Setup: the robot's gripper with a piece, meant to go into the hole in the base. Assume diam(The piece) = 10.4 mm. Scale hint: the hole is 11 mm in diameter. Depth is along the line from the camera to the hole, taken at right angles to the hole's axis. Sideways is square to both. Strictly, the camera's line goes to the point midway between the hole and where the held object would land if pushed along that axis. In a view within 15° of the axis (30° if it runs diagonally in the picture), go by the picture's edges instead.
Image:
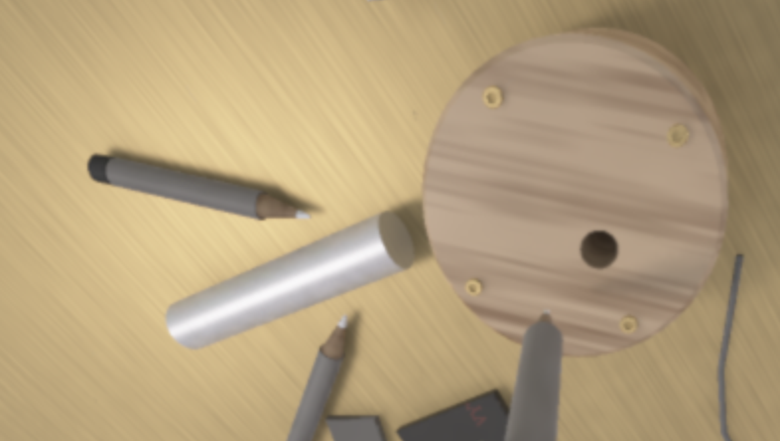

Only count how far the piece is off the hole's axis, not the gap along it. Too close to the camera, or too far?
Too far.
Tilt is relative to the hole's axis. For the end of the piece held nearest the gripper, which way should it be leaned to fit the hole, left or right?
left
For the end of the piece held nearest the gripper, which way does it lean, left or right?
right
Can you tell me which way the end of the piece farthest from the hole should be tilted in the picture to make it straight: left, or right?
Left
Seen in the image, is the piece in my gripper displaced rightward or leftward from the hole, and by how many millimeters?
Leftward, 4.9 mm
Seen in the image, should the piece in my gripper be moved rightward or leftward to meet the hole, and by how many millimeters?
Rightward, 4.9 mm
